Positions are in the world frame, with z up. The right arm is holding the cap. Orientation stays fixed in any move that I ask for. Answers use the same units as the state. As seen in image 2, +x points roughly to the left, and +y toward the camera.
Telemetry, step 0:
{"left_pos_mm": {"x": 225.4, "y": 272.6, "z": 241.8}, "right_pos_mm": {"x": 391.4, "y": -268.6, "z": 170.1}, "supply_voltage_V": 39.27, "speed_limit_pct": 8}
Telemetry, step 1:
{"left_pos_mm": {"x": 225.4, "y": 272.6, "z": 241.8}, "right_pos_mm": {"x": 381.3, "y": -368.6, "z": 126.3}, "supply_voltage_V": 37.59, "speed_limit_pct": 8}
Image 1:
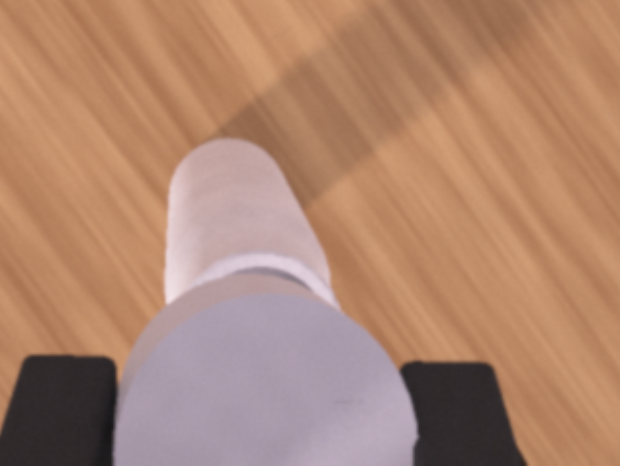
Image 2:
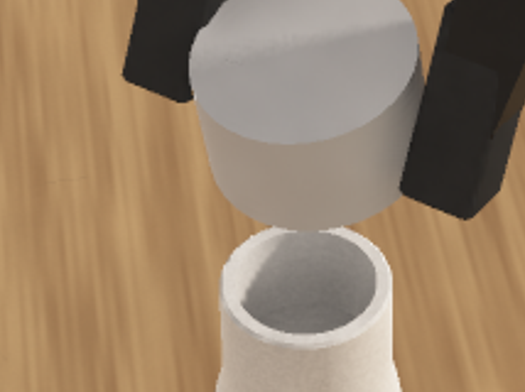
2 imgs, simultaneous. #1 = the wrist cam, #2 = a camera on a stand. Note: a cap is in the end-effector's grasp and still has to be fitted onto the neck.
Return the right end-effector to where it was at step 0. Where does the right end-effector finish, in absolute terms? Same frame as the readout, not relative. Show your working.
Now at {"x": 381.3, "y": -368.6, "z": 126.3}
Move by {"x": 10.1, "y": 100.0, "z": 43.8}
x: 381.3 + 10.1 = 391.4
y: -368.6 + 100.0 = -268.6
z: 126.3 + 43.8 = 170.1
Final answer: {"x": 391.4, "y": -268.6, "z": 170.1}
